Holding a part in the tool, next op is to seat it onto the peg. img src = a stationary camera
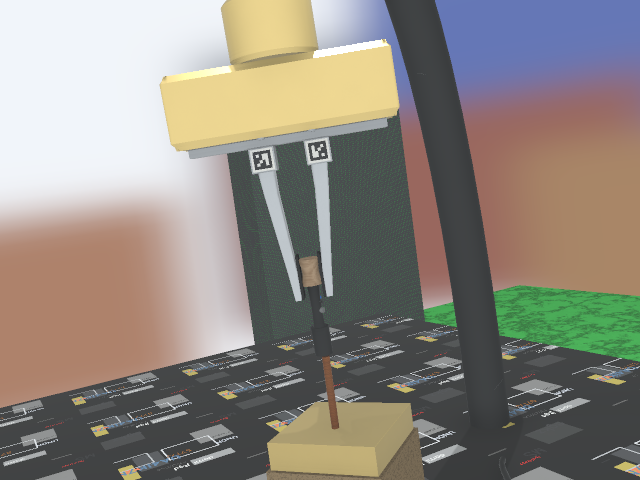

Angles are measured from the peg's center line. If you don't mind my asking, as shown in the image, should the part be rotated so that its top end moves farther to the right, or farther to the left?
Its top end should move 2° farther to the right.

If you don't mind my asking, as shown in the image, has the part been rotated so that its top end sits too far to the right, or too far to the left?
Its top end sits 2° too far to the left.
